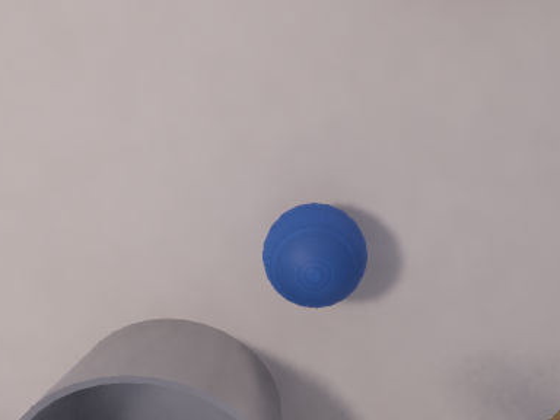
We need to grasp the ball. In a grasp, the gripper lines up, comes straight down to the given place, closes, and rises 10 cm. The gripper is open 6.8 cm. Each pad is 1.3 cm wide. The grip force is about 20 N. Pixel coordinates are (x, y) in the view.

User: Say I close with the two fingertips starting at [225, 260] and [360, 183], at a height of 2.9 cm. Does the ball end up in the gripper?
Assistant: No.
